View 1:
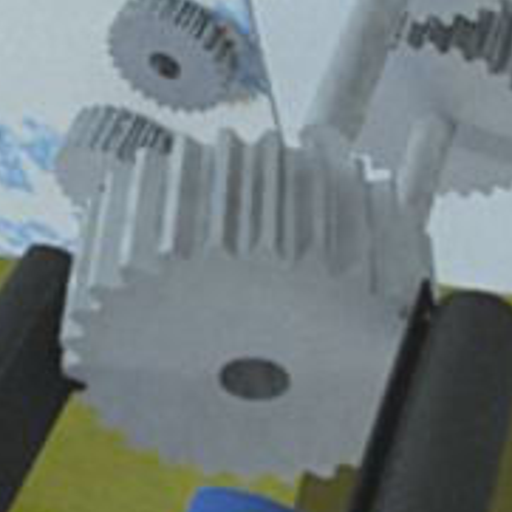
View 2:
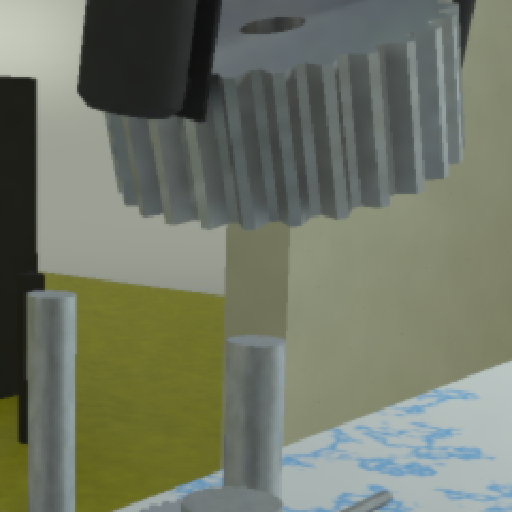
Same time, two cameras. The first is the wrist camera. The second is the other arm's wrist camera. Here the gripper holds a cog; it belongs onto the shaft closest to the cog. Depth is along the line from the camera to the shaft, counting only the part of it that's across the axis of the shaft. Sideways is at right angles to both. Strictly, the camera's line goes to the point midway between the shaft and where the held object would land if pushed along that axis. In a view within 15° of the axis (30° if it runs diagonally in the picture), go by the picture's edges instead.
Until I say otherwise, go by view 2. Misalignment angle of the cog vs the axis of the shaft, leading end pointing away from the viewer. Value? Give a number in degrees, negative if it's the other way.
17
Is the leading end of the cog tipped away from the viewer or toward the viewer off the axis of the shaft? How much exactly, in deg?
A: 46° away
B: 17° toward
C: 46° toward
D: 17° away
D
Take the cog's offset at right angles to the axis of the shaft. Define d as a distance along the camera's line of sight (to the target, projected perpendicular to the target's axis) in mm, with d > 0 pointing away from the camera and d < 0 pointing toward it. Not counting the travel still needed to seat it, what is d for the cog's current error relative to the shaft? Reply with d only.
-1.2
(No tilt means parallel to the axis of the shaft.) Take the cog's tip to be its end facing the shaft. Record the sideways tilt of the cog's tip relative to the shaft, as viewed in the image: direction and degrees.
Right, 9°
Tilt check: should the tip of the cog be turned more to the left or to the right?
left
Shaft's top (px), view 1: (324, 143)
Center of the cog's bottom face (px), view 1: (256, 264)
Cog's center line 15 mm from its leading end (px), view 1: (254, 374)
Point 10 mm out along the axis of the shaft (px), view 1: (300, 205)
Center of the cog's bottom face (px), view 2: (288, 162)
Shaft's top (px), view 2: (256, 340)
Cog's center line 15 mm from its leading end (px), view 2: (273, 31)
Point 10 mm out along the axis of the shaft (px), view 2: (259, 256)
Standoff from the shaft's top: 21.1 mm
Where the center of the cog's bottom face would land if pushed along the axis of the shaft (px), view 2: (282, 343)
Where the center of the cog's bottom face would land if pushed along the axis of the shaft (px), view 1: (310, 125)
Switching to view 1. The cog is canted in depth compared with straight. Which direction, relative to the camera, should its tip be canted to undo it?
Toward the camera
